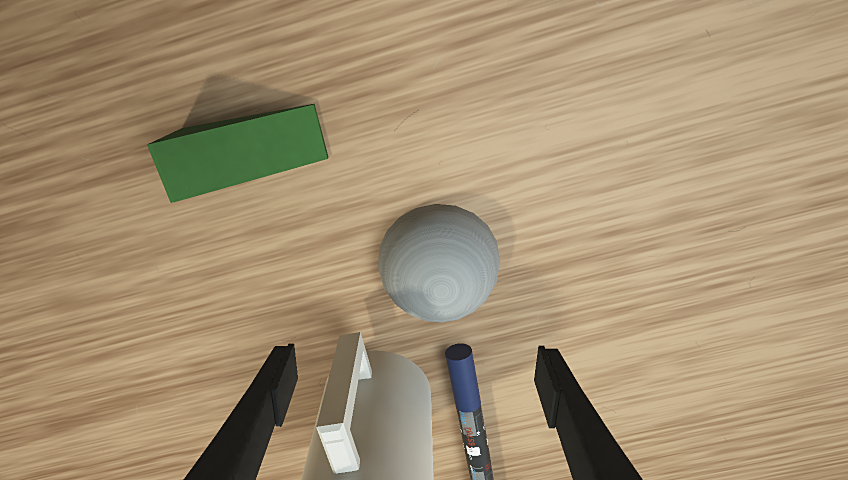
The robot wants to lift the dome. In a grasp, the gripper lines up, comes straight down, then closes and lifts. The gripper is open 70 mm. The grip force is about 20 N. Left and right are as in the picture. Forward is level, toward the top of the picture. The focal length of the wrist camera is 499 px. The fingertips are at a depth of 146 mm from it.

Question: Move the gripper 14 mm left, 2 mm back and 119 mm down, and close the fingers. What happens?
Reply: A finger hits the dome on the way in.

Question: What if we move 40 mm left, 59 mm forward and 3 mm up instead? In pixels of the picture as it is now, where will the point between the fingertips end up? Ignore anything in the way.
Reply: (246, 167)

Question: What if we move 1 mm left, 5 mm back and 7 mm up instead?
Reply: (412, 391)
